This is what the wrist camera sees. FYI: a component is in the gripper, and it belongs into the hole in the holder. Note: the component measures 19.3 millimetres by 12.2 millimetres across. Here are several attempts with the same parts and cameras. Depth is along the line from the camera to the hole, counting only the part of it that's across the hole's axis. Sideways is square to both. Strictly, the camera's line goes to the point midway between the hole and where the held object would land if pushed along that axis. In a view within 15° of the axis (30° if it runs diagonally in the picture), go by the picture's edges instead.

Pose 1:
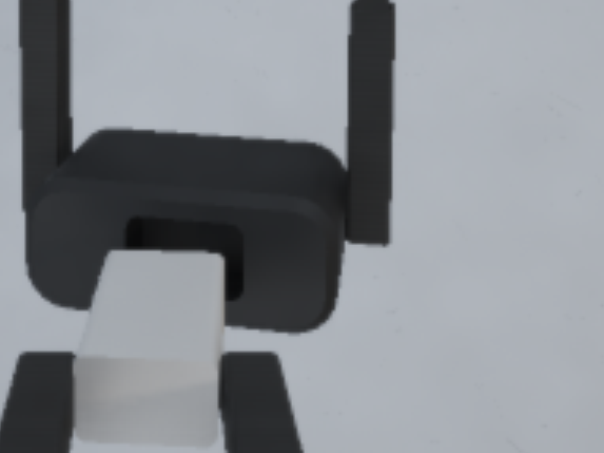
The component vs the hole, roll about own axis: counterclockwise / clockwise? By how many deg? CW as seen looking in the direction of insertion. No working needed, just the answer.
0°

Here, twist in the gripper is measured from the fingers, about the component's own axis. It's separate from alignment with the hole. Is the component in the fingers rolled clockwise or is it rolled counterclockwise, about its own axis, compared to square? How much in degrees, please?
1° counterclockwise

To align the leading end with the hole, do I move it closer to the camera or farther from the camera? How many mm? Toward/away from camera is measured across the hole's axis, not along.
2 mm closer

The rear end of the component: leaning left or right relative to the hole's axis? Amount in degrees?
8° right
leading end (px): [165, 287]
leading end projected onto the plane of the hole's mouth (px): [175, 267]

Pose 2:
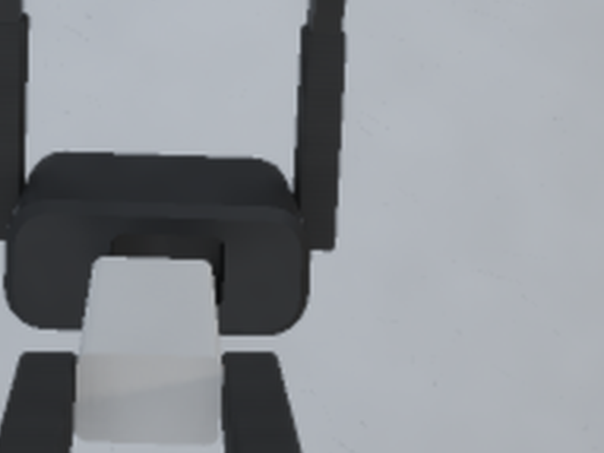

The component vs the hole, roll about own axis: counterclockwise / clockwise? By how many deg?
0°

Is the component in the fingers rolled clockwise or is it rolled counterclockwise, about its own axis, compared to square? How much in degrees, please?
2° clockwise

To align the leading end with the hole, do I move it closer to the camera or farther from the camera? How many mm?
2 mm farther

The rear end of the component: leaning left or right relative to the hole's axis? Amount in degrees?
0°
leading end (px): [151, 295]
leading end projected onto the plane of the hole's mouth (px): [152, 258]

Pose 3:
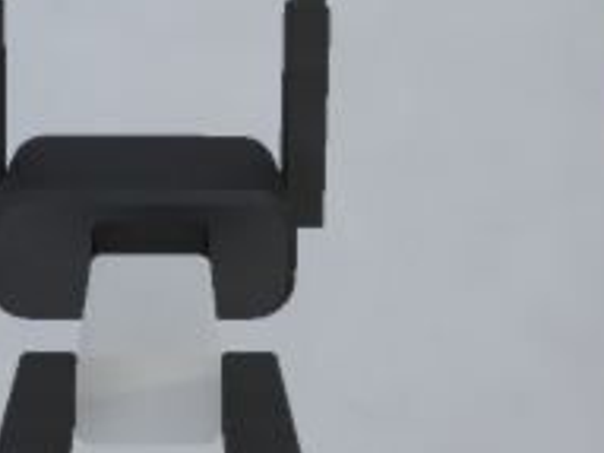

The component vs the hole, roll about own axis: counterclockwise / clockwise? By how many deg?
0°

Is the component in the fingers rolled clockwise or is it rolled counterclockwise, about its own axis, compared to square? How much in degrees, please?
0°

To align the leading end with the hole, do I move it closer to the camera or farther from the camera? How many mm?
0 mm

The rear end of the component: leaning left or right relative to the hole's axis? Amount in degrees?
0°
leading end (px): [150, 291]
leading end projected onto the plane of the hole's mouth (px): [150, 260]

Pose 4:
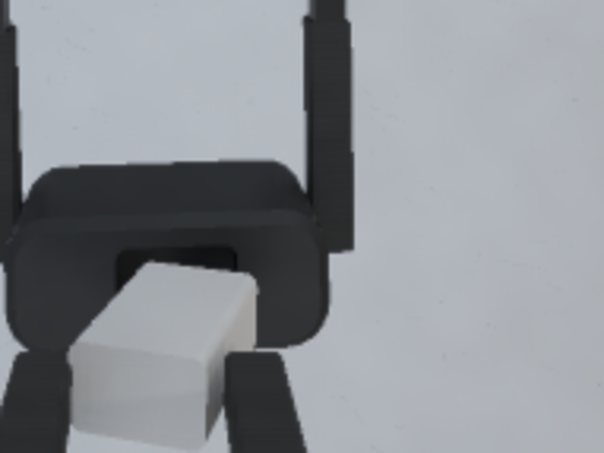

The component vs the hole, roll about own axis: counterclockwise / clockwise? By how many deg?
2° clockwise

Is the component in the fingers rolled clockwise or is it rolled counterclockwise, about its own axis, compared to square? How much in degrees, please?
0°

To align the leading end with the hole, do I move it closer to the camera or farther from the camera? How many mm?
1 mm closer

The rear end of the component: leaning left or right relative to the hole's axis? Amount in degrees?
18° left
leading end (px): [197, 305]
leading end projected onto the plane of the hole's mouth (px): [196, 292]
